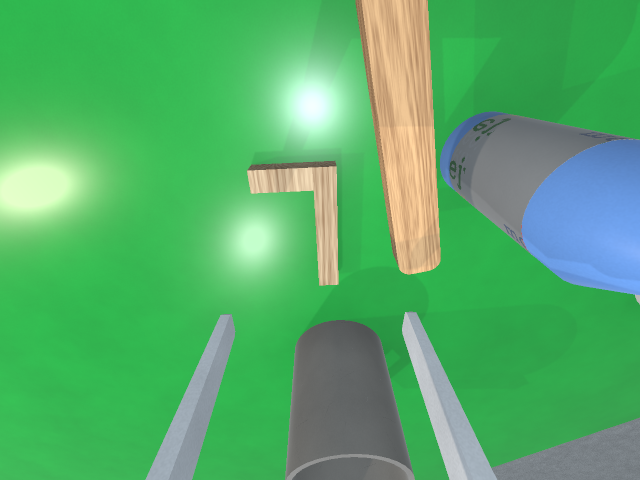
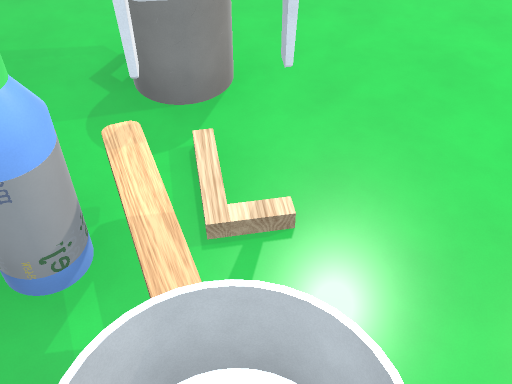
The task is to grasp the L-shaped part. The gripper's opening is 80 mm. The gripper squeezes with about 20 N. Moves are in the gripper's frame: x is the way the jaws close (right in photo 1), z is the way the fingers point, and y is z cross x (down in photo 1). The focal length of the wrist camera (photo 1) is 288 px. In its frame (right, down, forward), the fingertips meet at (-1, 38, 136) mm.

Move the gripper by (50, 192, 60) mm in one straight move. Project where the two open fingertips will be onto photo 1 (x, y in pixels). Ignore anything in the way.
(329, 417) and (411, 416)

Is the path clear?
No
